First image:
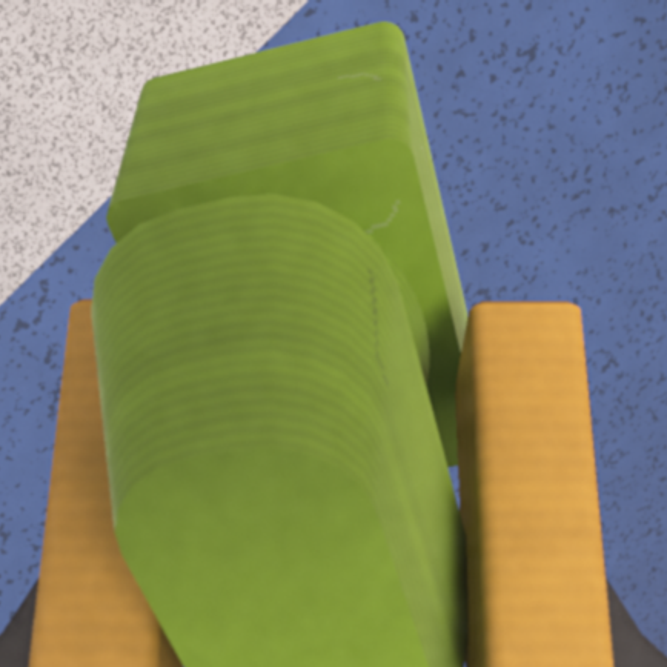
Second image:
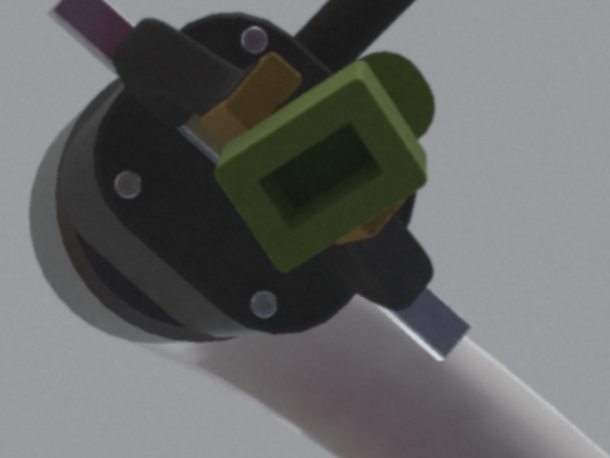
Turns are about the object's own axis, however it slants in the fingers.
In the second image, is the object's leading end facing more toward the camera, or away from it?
toward
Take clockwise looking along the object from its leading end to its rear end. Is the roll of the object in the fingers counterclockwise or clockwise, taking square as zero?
clockwise
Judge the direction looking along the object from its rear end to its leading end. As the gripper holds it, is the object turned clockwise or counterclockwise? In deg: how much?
counterclockwise, 15 degrees
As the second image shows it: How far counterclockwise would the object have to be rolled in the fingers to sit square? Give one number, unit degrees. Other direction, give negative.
+15
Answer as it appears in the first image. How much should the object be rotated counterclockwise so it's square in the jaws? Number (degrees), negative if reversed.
-15
